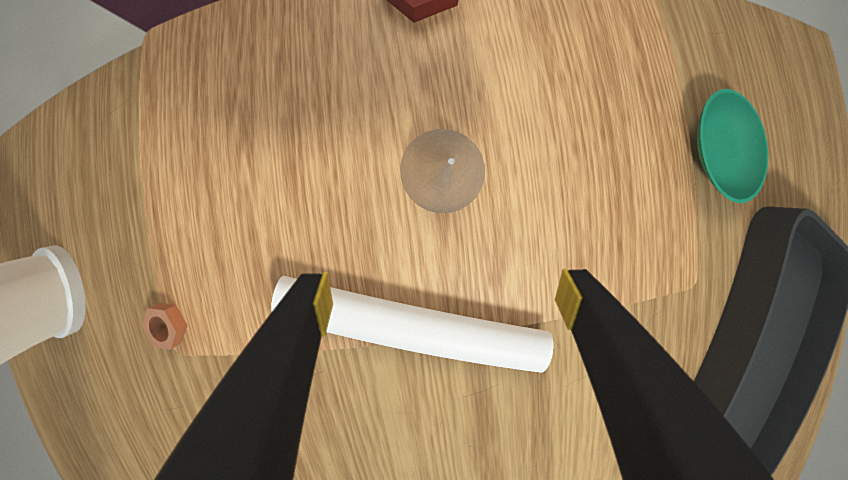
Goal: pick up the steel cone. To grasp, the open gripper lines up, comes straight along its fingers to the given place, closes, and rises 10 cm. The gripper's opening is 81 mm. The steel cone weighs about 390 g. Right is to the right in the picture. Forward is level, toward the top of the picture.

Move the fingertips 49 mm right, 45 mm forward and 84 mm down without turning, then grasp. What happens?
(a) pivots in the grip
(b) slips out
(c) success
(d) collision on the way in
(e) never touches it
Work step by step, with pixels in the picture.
Open fingertips: (449, 174) and (582, 177)
Their height above the table: 32 mm
Way in: a finger hits the steel cone at (451, 173).
Answer: d
